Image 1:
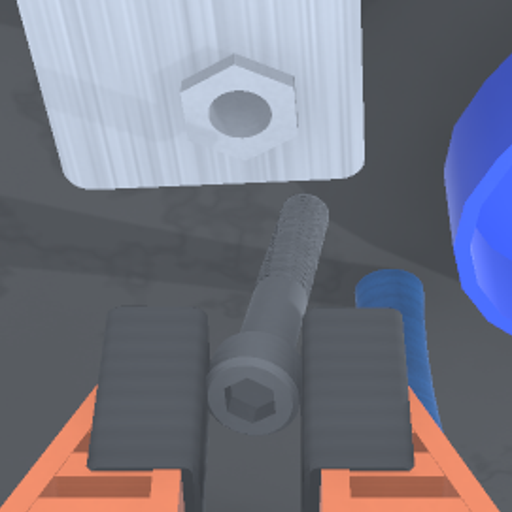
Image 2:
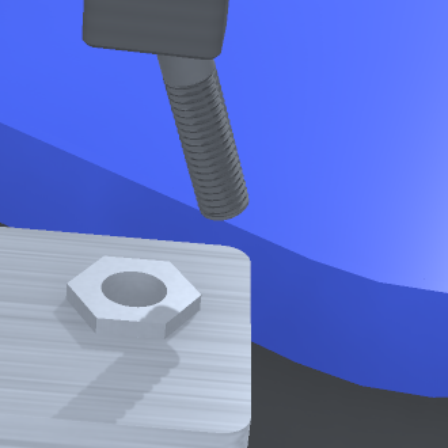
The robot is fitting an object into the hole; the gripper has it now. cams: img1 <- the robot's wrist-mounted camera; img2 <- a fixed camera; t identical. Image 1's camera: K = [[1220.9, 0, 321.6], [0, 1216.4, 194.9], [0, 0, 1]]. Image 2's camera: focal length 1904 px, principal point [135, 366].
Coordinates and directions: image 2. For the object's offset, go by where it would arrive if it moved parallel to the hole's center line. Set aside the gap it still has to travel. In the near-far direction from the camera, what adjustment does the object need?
Move it nearer the camera.

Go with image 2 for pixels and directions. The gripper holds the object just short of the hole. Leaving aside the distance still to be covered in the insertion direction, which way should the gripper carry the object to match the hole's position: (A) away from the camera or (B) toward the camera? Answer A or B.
B

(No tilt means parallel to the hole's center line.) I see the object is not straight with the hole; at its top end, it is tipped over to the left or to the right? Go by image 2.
It is tipped to the left.

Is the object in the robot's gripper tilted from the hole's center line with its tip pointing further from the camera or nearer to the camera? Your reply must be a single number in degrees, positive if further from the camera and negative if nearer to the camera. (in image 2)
9

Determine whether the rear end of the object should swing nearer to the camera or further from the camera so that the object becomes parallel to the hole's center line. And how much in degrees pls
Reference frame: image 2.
Further, 9°

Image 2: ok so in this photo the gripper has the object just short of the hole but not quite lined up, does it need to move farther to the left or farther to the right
farther to the left

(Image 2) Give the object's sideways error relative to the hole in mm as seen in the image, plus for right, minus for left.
+9.3 mm
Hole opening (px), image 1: [240, 114]
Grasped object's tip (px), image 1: [305, 213]
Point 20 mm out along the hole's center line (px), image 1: [234, 238]
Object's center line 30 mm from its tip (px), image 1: [261, 360]
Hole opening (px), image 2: [134, 289]
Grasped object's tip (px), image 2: [224, 205]
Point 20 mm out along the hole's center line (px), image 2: [147, 132]
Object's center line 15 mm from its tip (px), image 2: [196, 98]
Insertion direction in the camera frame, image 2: [-0.07, 0.82, 0.57]
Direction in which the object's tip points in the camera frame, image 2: [0.24, 0.72, 0.65]
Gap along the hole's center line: 7.7 mm
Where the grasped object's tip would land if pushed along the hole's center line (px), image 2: [218, 263]
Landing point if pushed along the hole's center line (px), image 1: [304, 169]

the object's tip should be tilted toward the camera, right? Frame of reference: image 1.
yes
